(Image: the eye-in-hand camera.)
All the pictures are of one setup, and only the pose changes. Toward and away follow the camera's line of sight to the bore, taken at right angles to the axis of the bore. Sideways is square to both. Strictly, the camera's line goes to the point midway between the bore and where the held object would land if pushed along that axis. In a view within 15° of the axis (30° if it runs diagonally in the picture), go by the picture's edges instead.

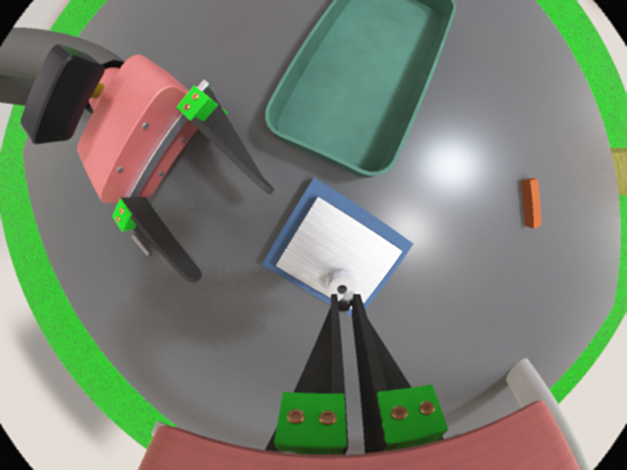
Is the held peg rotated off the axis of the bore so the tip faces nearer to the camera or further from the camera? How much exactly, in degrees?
Further, 20°

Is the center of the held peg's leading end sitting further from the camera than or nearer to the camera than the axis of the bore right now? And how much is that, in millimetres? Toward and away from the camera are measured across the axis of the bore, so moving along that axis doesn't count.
Nearer, 3.5 mm
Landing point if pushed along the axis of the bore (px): [347, 284]
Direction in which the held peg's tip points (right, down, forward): [0.27, 0.11, 0.96]

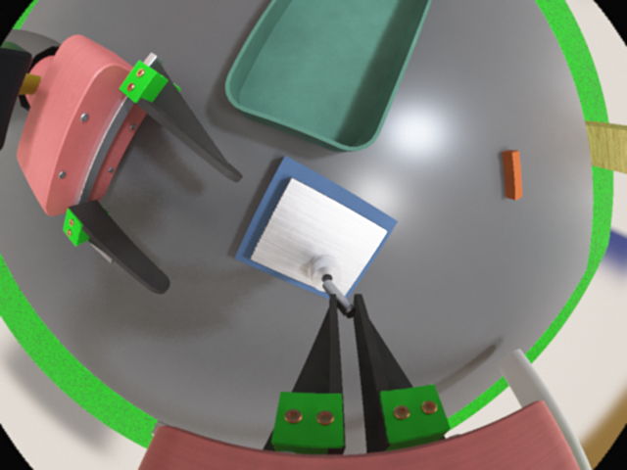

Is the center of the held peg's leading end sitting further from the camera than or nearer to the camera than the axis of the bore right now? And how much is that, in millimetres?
Nearer, 1.6 mm
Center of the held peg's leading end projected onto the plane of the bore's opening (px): [325, 277]
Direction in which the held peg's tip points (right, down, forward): [-0.32, -0.30, 0.90]

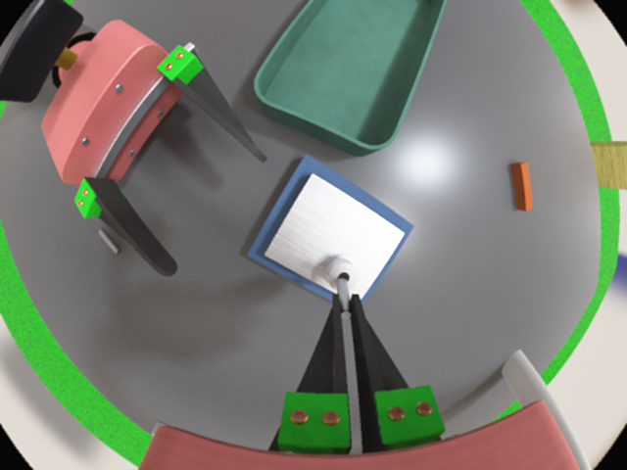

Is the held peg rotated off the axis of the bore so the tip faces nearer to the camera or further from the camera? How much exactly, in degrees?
Nearer, 4°

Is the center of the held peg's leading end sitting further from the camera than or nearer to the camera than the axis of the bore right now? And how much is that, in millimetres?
Further, 1.9 mm
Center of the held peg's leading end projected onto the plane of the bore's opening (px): [341, 282]
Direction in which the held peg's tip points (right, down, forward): [0.05, -0.33, 0.94]

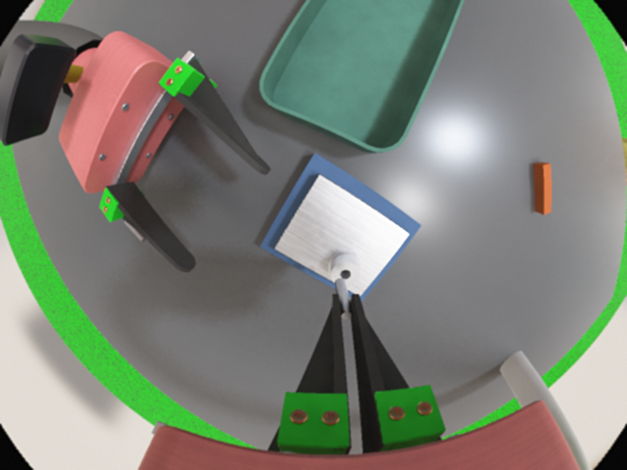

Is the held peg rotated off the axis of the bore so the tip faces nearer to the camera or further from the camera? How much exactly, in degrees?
Nearer, 2°

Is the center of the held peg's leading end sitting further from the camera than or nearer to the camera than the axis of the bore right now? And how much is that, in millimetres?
Nearer, 2.1 mm
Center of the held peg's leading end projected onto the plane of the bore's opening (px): [338, 272]
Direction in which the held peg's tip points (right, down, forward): [0.00, -0.35, 0.94]

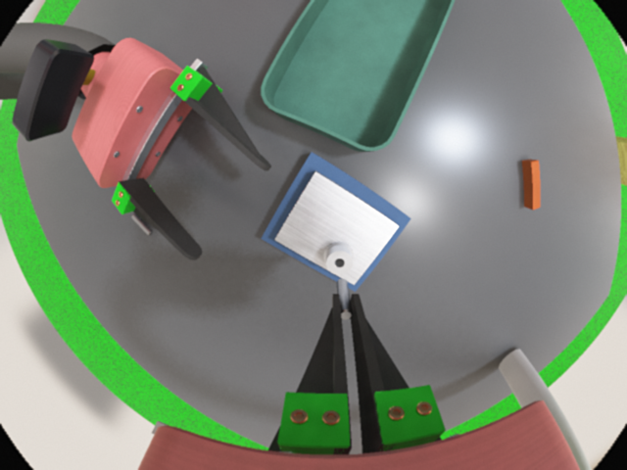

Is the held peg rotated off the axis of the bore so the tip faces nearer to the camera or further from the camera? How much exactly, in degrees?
0°

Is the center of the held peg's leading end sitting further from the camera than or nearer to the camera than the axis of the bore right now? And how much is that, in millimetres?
0.0 mm
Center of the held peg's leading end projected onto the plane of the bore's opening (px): [339, 263]
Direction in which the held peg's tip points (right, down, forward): [0.05, -0.33, 0.94]

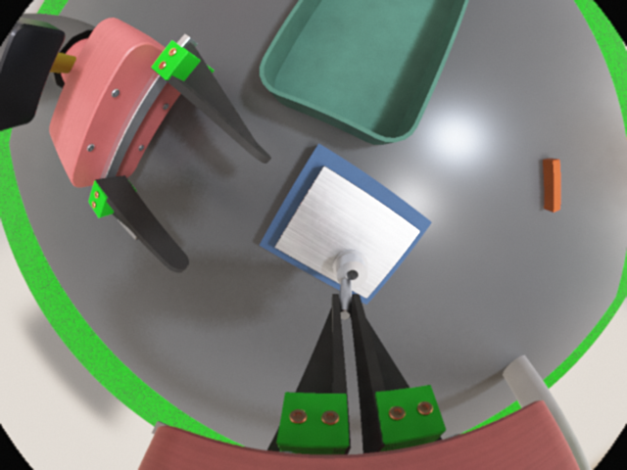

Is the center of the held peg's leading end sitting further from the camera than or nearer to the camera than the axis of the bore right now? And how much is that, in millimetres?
Further, 3.9 mm
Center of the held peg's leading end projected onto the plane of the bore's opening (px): [345, 282]
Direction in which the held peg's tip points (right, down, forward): [0.15, -0.33, 0.93]

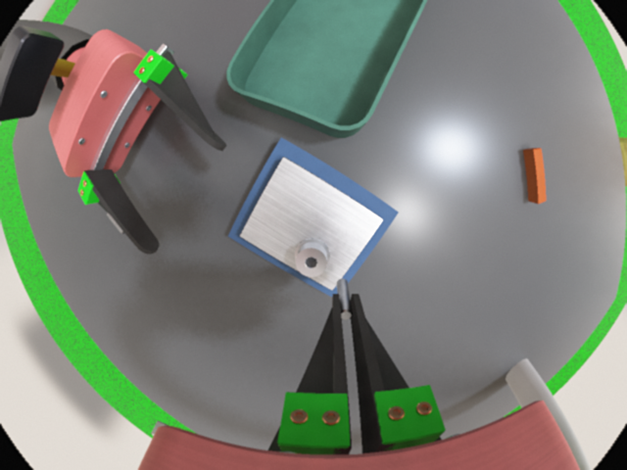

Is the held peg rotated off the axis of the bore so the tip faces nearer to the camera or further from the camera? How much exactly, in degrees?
Nearer, 4°

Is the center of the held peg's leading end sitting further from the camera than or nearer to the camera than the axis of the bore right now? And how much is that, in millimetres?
Further, 12.4 mm
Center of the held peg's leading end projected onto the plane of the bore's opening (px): [341, 280]
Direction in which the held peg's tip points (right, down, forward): [0.05, -0.33, 0.94]

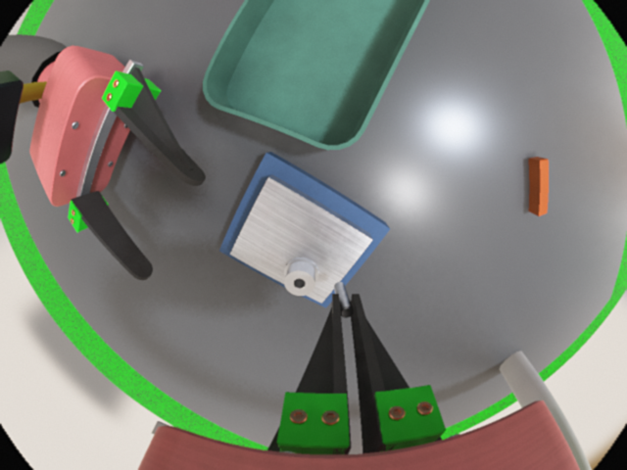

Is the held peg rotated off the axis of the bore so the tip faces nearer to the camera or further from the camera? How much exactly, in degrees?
Further, 11°

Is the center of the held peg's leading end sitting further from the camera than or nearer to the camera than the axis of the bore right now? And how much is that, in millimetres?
Further, 0.2 mm
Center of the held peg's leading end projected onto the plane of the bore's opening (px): [339, 285]
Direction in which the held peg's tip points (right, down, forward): [-0.02, -0.20, 0.98]
